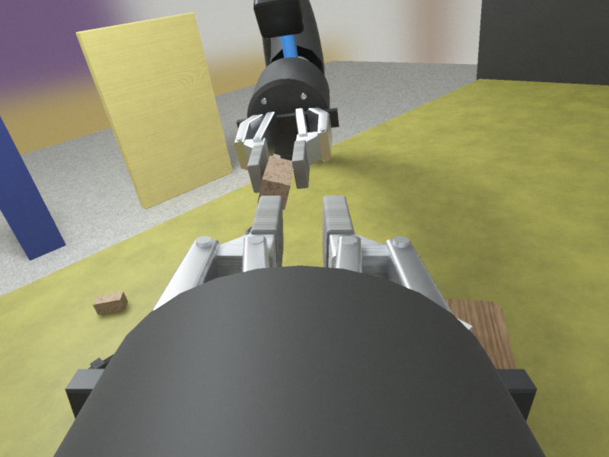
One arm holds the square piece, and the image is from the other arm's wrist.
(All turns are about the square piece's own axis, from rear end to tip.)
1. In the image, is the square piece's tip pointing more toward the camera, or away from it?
Toward

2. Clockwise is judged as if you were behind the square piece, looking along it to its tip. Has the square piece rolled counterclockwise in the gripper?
Yes

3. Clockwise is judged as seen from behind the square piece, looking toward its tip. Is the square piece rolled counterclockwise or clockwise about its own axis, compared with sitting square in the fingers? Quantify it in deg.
Counterclockwise, 21°

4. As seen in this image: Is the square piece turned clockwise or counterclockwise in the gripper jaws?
Clockwise
